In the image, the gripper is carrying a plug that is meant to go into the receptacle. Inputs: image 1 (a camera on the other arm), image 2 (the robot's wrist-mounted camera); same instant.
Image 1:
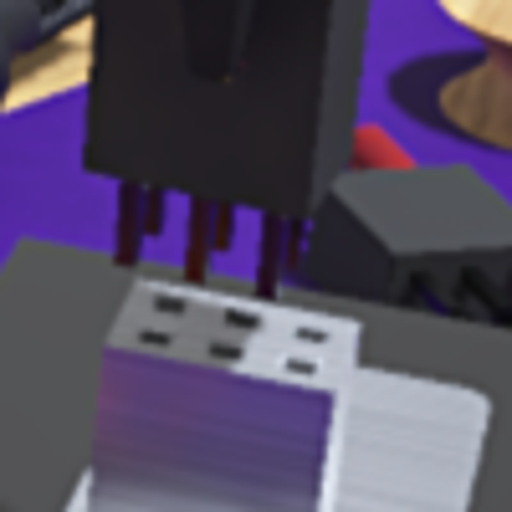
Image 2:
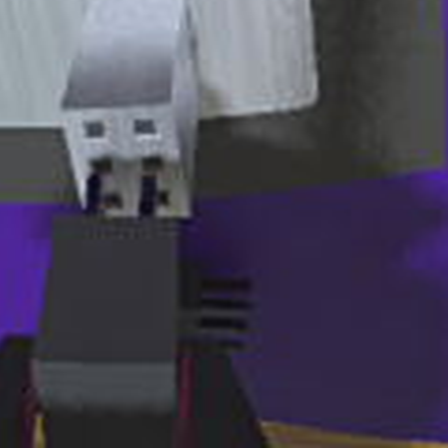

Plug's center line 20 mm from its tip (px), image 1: [222, 102]
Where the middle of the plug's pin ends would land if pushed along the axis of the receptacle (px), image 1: [200, 326]
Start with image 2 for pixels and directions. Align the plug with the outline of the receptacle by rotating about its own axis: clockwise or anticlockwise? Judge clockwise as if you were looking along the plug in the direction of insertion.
Anticlockwise
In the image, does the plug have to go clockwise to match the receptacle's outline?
No.
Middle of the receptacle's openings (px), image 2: [126, 166]
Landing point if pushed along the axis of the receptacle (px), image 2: [129, 182]
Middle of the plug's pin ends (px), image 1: [208, 262]
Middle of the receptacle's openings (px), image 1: [233, 333]
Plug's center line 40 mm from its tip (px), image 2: [107, 416]
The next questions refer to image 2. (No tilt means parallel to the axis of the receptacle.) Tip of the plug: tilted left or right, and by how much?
Left by 3°
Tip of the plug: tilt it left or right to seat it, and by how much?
Right by 3°
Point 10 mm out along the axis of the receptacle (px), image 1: [243, 254]
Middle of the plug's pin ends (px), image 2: [123, 214]
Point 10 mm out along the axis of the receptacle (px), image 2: [119, 206]
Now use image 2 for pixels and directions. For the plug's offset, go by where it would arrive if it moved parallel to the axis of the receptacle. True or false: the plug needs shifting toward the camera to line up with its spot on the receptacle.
True
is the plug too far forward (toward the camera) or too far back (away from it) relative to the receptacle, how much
too far back, 3.6 mm
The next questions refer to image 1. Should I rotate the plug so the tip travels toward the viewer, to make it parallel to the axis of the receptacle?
Yes
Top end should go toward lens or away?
away
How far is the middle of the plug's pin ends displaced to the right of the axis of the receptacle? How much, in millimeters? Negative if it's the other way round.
-3.6
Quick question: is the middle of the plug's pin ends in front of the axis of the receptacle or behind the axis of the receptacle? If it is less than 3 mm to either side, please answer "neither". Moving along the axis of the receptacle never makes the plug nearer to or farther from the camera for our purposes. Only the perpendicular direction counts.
neither
